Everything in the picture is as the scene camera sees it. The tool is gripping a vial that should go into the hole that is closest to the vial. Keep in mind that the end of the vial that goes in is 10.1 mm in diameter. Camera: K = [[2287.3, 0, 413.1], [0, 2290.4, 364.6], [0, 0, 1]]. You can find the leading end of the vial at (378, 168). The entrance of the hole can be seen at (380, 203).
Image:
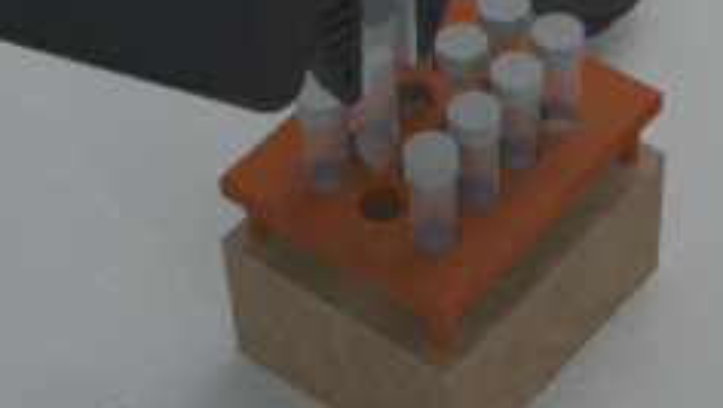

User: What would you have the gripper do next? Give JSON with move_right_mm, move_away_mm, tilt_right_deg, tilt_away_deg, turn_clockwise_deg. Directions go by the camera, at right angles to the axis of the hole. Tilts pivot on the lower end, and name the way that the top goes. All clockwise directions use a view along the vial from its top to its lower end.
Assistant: {"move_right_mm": 0.0, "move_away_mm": 0.2, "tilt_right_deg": 0, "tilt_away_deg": 0, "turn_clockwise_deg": 0}
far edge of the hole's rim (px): (379, 186)
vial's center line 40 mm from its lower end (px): (369, 39)
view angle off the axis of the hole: 43°
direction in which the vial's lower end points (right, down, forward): [0.04, 0.63, 0.78]
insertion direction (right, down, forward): [0.04, 0.62, 0.78]
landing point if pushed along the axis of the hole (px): (380, 204)
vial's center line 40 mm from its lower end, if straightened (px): (368, 39)
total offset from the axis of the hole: 0.02 cm
